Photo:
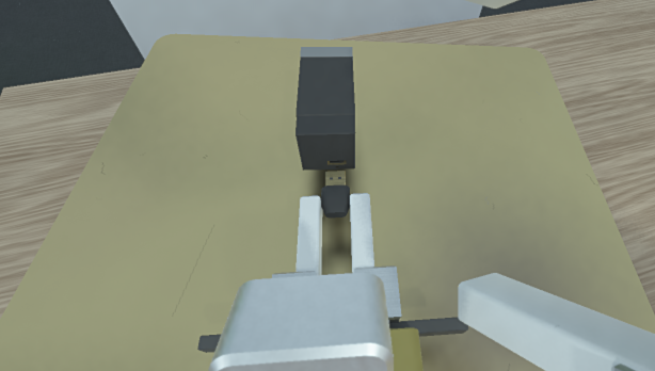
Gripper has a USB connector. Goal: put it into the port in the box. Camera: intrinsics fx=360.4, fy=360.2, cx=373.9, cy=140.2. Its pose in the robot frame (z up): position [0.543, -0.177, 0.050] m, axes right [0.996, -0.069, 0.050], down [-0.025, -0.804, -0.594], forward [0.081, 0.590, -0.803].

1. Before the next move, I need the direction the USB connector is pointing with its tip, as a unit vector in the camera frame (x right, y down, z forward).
[-0.08, -0.78, 0.62]

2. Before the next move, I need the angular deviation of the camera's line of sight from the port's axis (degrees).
57.0

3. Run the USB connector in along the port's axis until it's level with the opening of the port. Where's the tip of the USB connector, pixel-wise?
(335, 162)

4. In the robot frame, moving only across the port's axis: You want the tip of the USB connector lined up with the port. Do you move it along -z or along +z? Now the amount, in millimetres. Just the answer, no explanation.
0.2 mm +z

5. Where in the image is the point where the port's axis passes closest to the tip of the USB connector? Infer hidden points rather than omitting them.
(336, 172)

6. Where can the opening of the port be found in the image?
(336, 162)

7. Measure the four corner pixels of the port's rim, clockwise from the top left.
(327, 160), (346, 160), (346, 164), (327, 164)

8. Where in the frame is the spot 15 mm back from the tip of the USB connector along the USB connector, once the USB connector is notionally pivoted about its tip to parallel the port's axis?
(335, 193)

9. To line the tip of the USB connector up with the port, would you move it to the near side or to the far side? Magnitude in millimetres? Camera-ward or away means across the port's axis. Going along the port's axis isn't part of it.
0.2 mm to the near side

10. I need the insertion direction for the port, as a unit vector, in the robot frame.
[0.00, 1.00, 0.00]

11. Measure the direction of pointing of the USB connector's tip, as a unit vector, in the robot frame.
[-0.01, 1.00, -0.04]

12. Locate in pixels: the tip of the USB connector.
(335, 172)

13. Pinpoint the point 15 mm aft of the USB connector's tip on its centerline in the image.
(335, 193)

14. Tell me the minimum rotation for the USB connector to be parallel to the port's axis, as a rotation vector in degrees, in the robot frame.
[2, 0, 0]
